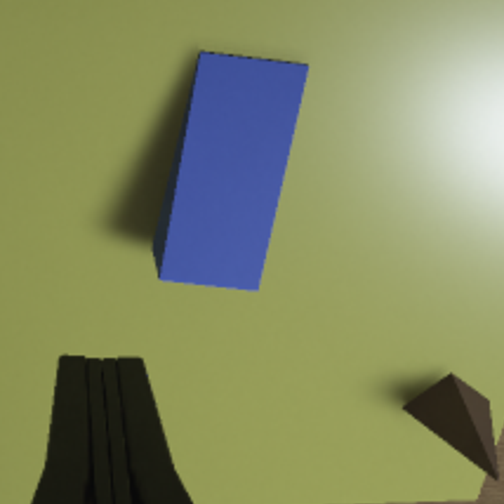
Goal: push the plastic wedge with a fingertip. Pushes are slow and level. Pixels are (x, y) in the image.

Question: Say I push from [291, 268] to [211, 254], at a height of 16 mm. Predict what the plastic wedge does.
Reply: It slides, and turns clockwise by about 25° (seen from above).
